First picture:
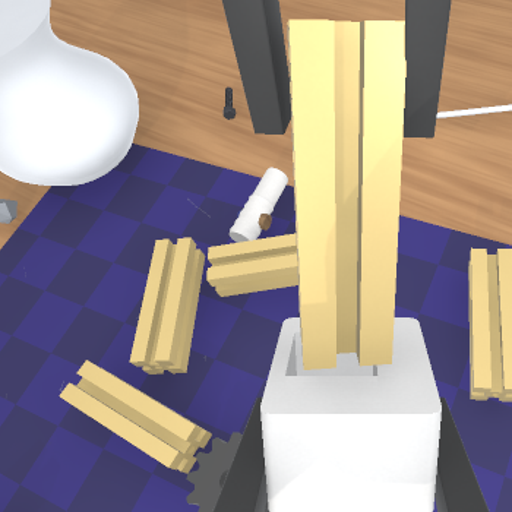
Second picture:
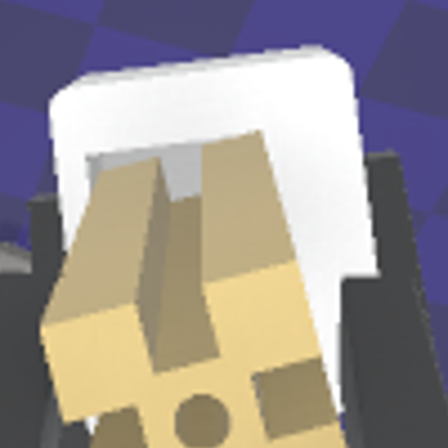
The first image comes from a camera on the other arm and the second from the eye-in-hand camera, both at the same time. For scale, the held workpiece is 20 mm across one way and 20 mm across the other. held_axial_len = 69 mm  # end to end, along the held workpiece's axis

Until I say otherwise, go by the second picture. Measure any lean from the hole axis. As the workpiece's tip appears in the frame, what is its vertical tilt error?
Tip tilted up
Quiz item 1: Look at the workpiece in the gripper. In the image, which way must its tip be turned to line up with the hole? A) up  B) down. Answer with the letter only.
B
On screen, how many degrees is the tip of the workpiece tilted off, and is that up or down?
2.8°, up
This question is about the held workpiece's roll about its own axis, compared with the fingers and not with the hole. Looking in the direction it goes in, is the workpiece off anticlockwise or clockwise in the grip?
anticlockwise
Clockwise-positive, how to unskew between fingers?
+15.3°
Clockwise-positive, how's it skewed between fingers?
-15.3°
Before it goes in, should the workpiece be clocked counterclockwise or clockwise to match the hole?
clockwise
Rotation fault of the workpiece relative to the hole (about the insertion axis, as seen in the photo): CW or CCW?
CCW
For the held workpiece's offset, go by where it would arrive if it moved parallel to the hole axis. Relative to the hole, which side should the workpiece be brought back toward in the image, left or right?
Left
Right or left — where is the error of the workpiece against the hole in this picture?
Right
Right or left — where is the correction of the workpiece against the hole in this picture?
Left
